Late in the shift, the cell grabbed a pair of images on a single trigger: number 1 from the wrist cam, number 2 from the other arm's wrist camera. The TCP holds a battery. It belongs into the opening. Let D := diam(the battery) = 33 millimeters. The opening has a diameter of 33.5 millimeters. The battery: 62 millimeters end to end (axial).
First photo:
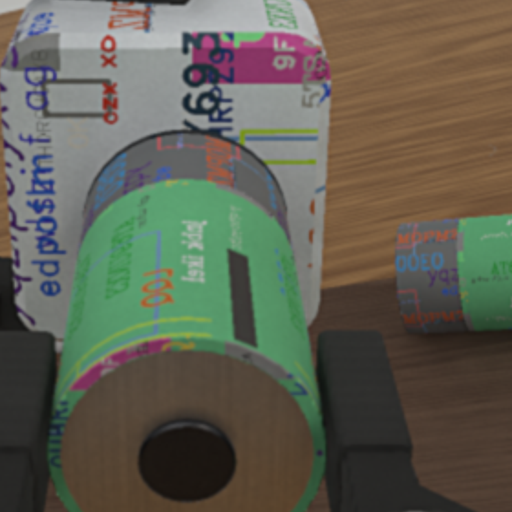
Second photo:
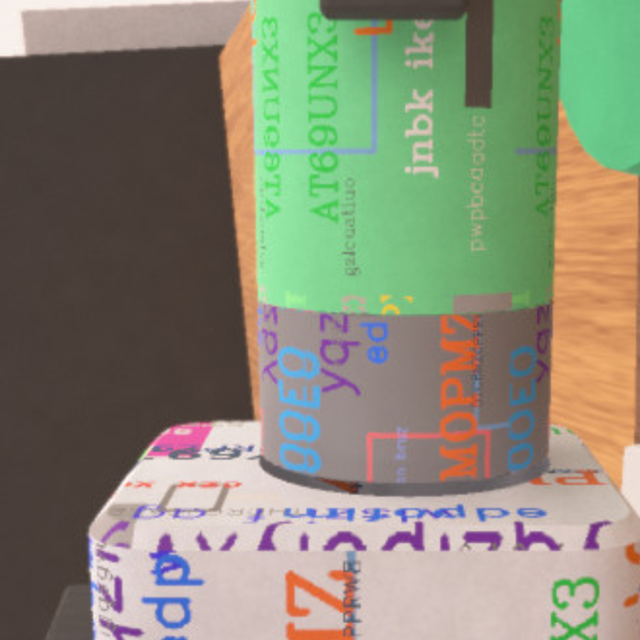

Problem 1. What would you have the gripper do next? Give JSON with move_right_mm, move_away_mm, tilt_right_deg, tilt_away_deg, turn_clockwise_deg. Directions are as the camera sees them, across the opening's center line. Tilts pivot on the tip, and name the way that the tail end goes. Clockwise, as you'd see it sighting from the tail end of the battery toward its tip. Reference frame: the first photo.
{"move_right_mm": 0.0, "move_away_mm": 0.0, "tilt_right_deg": 0, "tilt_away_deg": 0, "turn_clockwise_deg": 0}
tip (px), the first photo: (185, 227)
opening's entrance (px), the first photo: (185, 224)
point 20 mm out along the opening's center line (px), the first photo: (185, 284)
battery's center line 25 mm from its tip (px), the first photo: (185, 304)
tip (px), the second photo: (404, 451)
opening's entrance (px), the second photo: (404, 459)
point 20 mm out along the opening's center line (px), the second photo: (405, 285)
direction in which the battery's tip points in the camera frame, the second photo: [0.00, 0.98, 0.22]
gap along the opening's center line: 1.0 mm
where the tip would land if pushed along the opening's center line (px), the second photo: (404, 459)
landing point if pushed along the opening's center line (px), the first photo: (185, 224)
